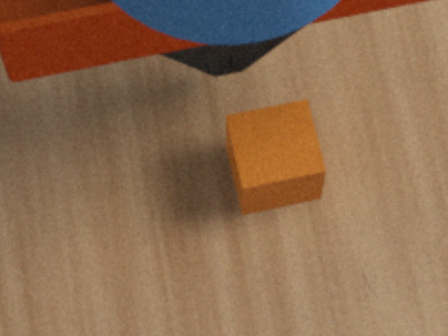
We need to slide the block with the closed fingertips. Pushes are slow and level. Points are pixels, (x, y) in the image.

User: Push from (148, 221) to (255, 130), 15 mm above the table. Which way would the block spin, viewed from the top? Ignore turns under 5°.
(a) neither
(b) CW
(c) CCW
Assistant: b
